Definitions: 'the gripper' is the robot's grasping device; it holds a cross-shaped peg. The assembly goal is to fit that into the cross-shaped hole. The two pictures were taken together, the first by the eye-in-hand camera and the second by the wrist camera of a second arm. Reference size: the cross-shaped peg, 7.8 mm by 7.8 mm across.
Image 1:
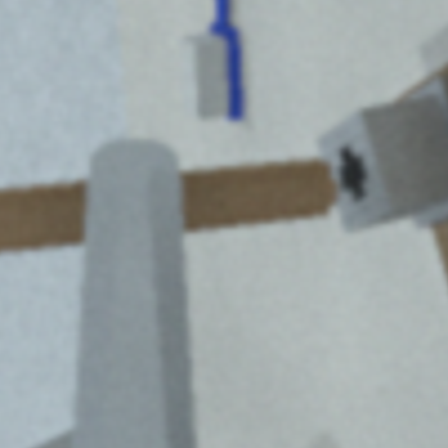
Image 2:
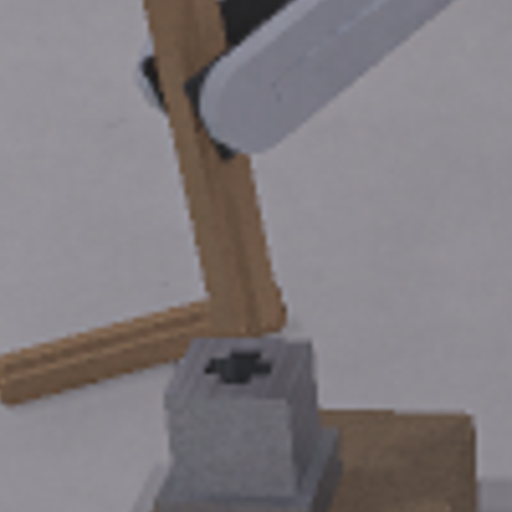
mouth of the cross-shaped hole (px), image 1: (352, 173)
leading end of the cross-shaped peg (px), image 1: (326, 186)
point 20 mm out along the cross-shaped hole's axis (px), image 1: (228, 201)
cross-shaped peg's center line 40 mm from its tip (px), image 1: (51, 215)
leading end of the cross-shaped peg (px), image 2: (247, 321)
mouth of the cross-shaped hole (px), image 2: (239, 367)
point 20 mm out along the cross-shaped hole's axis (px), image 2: (224, 215)
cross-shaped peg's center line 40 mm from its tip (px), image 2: (180, 4)
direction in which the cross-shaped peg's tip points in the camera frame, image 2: [0.19, 0.89, 0.41]
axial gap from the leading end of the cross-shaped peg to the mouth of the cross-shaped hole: 5.5 mm
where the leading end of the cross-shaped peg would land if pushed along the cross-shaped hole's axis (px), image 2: (251, 361)
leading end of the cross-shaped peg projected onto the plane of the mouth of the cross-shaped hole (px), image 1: (358, 178)

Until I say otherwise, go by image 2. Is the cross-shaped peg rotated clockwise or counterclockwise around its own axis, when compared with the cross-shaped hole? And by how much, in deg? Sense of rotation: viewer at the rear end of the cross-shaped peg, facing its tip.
Hard to tell from this view: somewhere between 47.0° clockwise and 14.0° clockwise. A closer look or another angle would help.

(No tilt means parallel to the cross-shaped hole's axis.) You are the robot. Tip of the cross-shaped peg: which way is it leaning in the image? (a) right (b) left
a

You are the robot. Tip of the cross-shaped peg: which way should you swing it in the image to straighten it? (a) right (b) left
b

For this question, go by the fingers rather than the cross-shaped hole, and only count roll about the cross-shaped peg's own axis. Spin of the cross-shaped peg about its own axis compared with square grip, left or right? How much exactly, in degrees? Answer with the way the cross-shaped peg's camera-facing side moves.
Hard to tell from this view: probably between 0.0° and 32.0° right. A closer look or another angle would help.

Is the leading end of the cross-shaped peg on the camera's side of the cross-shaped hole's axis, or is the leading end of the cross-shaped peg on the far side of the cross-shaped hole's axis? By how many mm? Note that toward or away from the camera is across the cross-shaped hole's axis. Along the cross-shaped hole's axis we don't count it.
far side, 1.0 mm
